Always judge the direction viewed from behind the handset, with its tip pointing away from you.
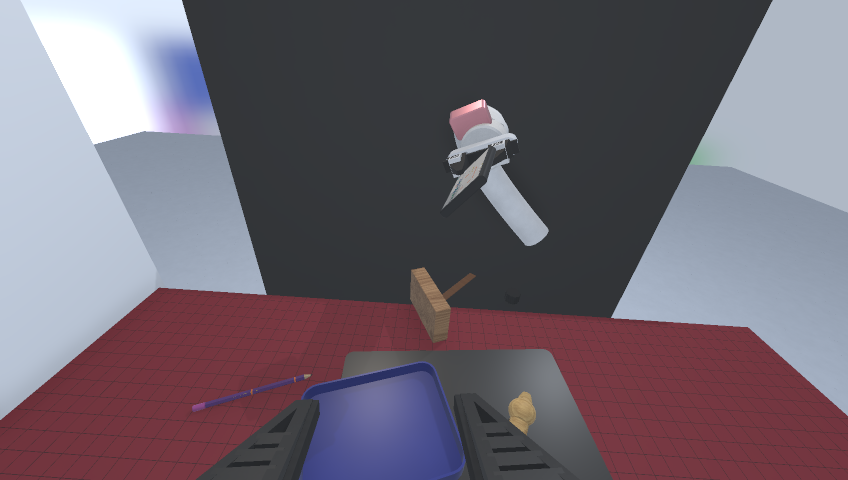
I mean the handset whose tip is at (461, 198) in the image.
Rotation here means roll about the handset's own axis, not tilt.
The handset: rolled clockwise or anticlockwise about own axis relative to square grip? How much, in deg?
clockwise, 28.2°
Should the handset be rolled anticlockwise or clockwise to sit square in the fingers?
anticlockwise
